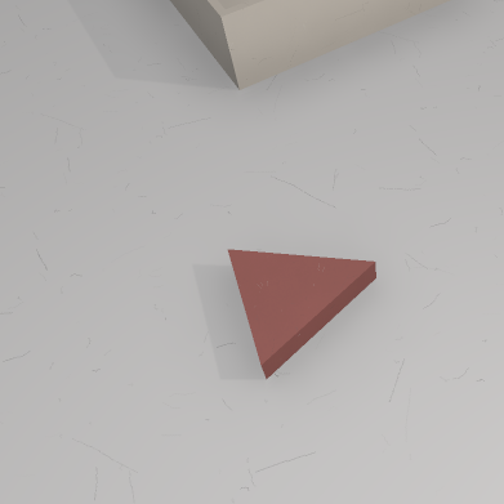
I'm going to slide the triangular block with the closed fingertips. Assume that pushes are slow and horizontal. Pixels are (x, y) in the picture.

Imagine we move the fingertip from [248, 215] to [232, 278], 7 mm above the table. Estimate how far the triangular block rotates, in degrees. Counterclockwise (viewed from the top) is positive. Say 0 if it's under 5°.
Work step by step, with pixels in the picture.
In the picture, it goes mostly down.
The center of mass is at [290, 297].
The push's line passes left of the center of mass.
Pushing down, left of the center of mass, turns it counterclockwise.
Answer: 27
